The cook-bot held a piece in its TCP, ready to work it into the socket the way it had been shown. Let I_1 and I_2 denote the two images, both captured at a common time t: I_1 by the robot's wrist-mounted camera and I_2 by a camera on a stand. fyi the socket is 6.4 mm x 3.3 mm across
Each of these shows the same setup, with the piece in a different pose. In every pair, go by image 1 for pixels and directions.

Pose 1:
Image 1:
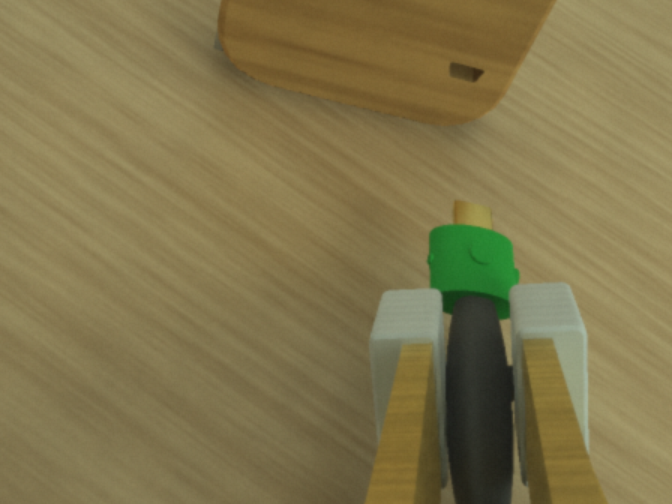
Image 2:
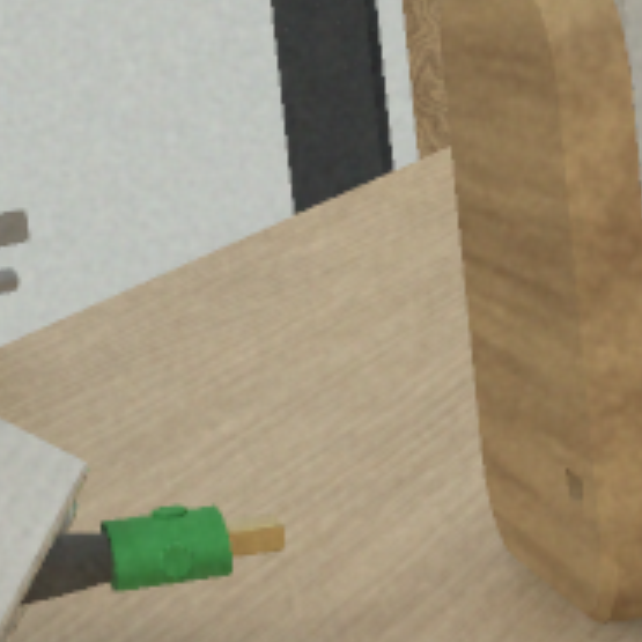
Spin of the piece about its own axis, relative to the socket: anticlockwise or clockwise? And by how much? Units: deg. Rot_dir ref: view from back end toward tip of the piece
0°
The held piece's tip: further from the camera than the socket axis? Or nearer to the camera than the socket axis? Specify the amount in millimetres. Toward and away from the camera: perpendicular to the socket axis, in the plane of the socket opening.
0.0 mm
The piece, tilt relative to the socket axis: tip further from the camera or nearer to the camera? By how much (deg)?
0°
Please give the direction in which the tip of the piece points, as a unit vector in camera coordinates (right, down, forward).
[0.00, -0.79, 0.61]

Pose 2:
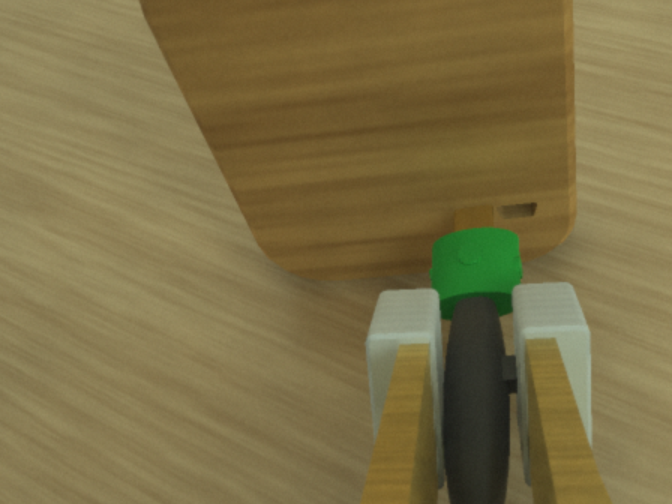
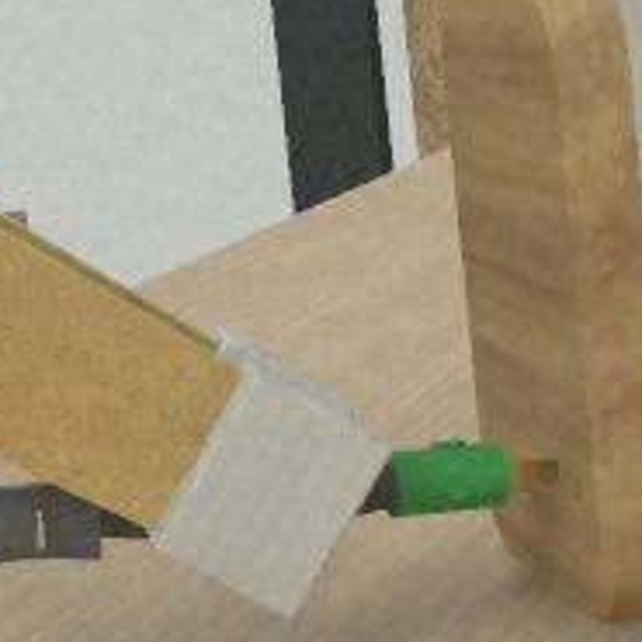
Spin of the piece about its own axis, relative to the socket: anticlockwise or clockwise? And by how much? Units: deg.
Anticlockwise, 5°
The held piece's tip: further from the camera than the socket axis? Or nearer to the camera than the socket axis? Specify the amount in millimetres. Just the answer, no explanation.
Nearer, 0.8 mm
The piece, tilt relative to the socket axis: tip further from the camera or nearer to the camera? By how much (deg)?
Further, 2°
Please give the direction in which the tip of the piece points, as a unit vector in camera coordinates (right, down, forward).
[0.04, -0.77, 0.64]

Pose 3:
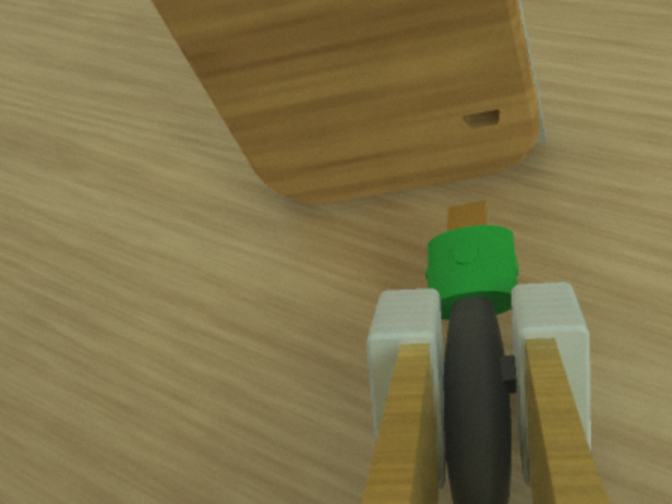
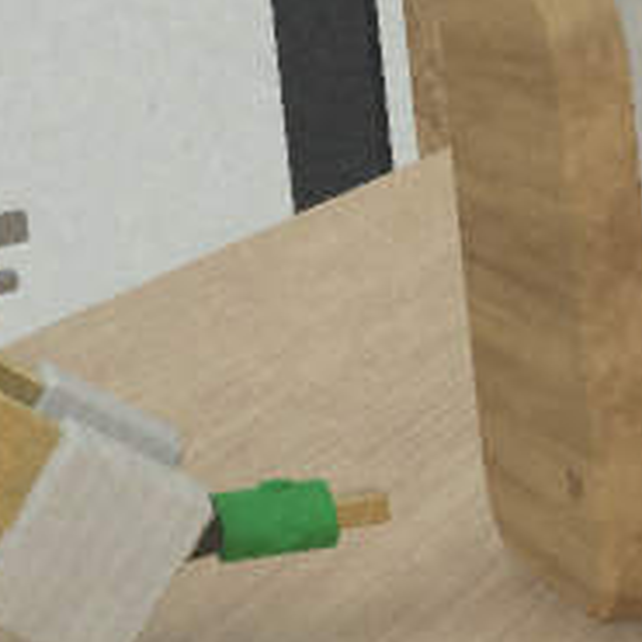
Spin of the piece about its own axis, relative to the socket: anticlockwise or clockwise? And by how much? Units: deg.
Anticlockwise, 1°
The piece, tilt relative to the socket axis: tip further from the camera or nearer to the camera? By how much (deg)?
0°
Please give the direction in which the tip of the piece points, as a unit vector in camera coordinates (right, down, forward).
[0.00, -0.79, 0.61]
